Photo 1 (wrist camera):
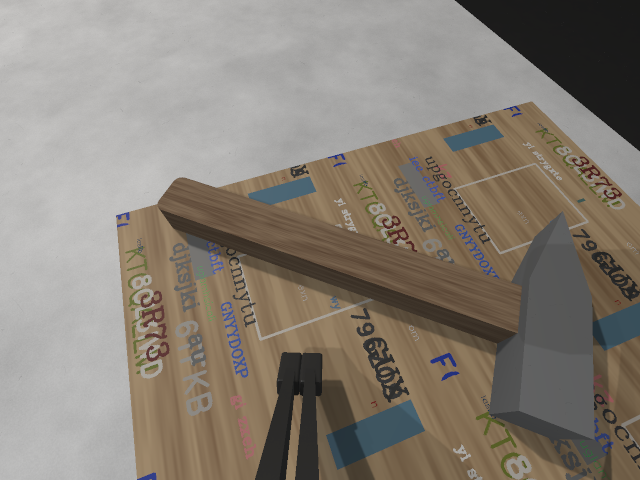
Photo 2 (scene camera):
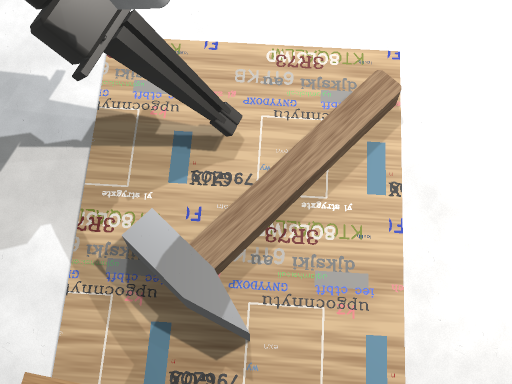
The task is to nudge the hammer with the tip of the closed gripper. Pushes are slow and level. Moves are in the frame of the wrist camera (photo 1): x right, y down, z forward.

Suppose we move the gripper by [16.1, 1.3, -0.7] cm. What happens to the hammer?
It slides, and turns counterclockwise by about 60° (seen from above).
